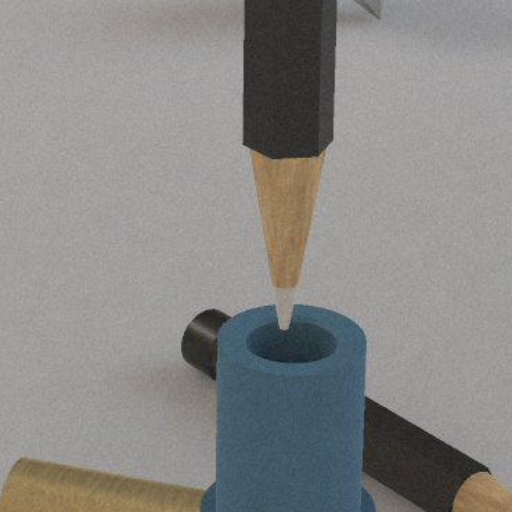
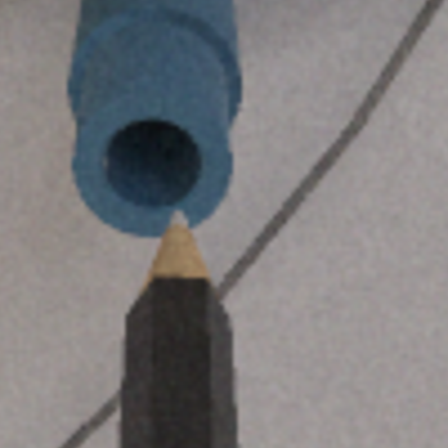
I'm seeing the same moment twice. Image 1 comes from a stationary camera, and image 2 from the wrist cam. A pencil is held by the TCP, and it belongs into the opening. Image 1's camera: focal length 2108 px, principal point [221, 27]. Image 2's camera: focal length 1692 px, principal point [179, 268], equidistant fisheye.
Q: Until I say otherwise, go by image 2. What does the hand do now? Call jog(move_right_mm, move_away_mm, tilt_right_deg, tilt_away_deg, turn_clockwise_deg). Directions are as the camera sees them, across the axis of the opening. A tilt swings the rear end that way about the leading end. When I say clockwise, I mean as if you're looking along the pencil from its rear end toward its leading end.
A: jog(-3.1, -4.1, 0, 0, 0)
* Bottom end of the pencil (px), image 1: [283, 327]
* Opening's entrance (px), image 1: [291, 338]
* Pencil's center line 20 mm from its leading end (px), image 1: [287, 177]
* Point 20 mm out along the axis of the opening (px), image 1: [295, 192]
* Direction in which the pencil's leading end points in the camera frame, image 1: [-0.01, 0.94, 0.34]
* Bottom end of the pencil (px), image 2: [178, 214]
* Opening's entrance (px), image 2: [152, 166]
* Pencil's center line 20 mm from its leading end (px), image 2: [178, 296]
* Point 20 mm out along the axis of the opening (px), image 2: [150, 242]
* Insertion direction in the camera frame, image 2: [0.00, -0.46, 0.89]
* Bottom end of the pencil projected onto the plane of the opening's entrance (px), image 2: [178, 198]
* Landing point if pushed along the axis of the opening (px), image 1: [283, 358]
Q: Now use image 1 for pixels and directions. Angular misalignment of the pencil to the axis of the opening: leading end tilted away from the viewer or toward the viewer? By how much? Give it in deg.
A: 0.0°
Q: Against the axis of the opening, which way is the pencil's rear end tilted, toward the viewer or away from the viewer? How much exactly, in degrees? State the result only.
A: 0.0°
